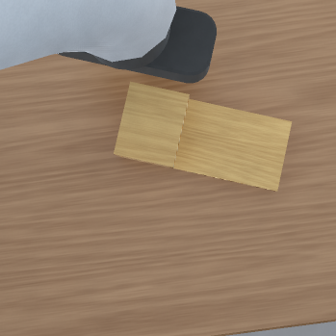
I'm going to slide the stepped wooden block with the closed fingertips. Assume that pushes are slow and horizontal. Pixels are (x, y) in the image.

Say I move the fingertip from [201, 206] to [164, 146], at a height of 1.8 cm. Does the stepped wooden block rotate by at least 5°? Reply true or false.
true
